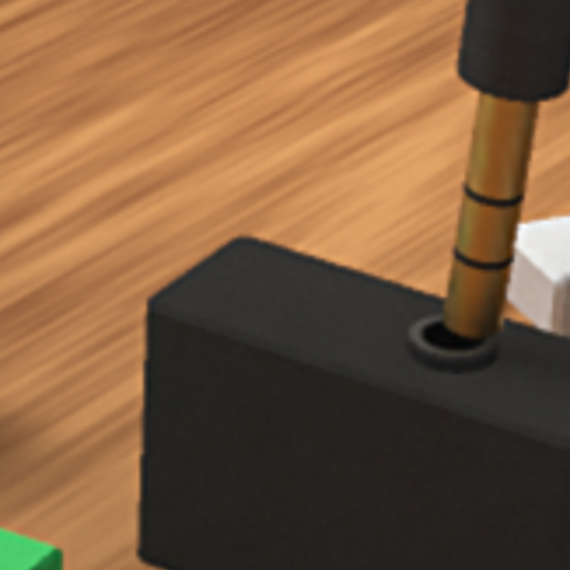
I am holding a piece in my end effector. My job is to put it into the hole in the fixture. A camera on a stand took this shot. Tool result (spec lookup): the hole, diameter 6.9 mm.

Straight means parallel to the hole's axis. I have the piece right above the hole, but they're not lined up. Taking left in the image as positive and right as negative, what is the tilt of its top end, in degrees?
-4°
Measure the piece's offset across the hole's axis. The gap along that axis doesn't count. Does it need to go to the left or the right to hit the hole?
left
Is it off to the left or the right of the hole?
right
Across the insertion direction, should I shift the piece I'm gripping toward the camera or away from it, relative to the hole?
I should shift it toward the camera.
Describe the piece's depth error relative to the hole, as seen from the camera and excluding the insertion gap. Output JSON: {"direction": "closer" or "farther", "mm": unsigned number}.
{"direction": "farther", "mm": 1.2}
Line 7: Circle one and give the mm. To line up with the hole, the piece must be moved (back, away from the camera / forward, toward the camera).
Forward, toward the camera, 1.2 mm
